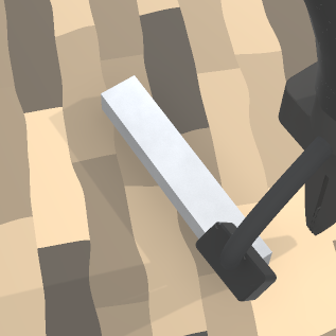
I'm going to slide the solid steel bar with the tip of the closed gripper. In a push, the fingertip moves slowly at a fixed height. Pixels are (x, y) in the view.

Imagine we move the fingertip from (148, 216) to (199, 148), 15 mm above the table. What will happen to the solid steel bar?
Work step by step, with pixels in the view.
In the view, it goes mostly up.
The center of mass is at (182, 176).
The push's line passes through the center of mass.
Pushing up, through the center of mass, slides it with almost no turn.
Answer: It slides along with almost no turn.
